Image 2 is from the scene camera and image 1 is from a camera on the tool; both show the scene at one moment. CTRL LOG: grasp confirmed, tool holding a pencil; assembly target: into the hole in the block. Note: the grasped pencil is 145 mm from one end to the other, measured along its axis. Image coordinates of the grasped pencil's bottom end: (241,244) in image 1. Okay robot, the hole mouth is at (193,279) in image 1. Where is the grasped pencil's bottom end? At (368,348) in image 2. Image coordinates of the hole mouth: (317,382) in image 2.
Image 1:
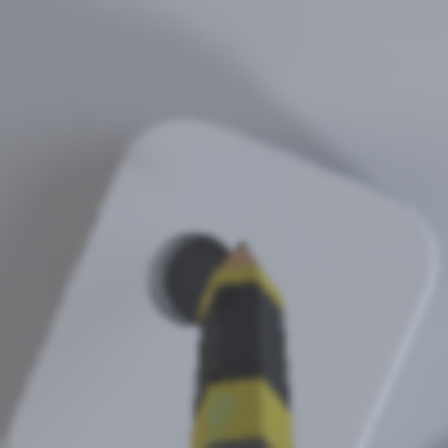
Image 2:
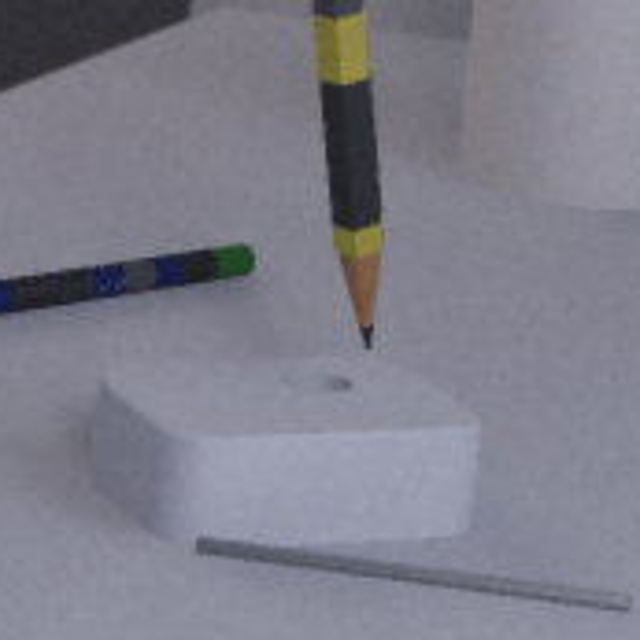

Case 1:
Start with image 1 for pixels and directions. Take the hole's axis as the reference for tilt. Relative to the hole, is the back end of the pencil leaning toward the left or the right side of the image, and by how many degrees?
Toward the right side, 5 degrees
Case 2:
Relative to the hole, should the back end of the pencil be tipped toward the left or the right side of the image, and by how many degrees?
Toward the left side, 5 degrees
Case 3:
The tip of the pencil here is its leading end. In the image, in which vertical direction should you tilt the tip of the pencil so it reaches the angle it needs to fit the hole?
Down
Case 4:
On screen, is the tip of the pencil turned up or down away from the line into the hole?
up
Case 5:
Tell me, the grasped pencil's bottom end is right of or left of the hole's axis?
right
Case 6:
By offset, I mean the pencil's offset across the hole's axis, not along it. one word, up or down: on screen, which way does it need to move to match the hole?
down
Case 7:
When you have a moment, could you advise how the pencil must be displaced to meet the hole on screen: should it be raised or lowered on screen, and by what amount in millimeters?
Lowered, 5.1 mm
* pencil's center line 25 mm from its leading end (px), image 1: (241,301)
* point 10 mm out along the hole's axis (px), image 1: (185,278)
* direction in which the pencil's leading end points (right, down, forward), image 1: [0.00, -0.29, 0.96]
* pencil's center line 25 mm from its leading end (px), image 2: (359,241)
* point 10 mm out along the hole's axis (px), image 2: (322,334)
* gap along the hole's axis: 8.4 mm
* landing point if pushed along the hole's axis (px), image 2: (364,388)
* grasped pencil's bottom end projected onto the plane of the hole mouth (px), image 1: (246,246)
